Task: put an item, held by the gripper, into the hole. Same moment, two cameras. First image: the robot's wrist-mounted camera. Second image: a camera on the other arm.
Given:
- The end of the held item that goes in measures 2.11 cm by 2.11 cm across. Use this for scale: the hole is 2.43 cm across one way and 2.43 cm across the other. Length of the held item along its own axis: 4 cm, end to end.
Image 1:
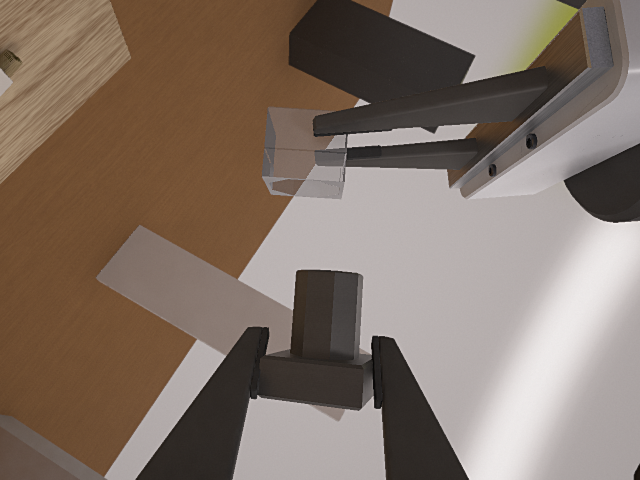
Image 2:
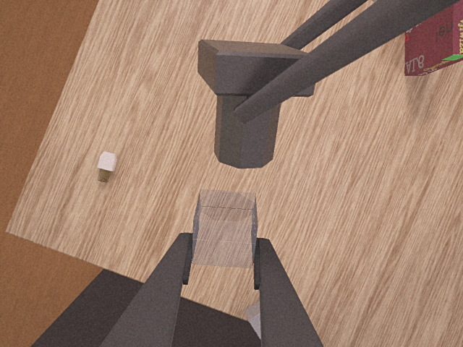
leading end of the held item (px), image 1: (330, 272)
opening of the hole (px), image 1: (304, 188)
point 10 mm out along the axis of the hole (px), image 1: (302, 216)
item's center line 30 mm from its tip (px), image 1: (324, 364)
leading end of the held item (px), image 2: (243, 157)
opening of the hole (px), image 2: (226, 205)
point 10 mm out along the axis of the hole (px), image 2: (228, 186)
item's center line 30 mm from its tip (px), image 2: (251, 77)
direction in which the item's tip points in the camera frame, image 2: [-0.08, 0.89, 0.45]
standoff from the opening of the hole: 29 mm
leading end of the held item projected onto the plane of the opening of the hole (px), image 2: (237, 219)
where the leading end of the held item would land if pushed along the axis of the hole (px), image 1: (335, 187)
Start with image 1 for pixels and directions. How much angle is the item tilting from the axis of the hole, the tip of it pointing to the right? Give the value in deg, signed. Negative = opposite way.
0
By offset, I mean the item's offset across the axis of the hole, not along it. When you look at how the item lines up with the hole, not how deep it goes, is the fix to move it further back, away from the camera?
Yes
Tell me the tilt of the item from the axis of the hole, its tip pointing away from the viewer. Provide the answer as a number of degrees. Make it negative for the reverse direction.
+1
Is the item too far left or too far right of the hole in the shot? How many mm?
Right, 11 mm
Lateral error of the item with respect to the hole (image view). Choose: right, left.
Right
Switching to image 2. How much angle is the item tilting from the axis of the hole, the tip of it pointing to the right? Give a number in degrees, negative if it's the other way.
-1
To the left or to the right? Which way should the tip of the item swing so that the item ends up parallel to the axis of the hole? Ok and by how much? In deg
right, 1°
